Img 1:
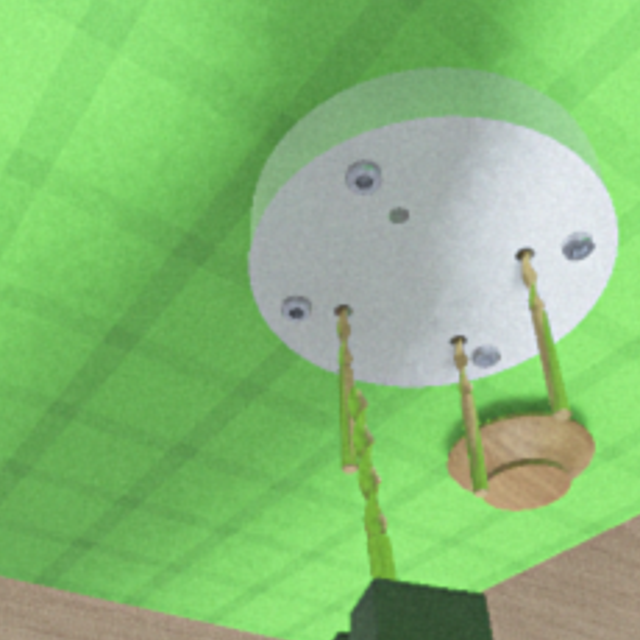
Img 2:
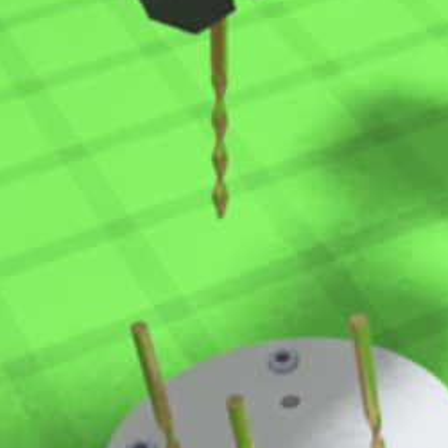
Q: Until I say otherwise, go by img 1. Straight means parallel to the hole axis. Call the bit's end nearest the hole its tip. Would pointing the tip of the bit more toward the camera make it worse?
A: No
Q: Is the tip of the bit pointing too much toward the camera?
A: No
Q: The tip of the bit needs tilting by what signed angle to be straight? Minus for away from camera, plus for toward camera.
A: +13°
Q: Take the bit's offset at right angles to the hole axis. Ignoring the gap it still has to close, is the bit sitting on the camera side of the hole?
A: Yes
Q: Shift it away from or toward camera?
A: Away
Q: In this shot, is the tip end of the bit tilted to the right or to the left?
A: It's tilted to the left.
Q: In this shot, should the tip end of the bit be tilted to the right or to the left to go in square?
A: It should be tilted to the right.
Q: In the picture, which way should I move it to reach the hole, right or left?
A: right
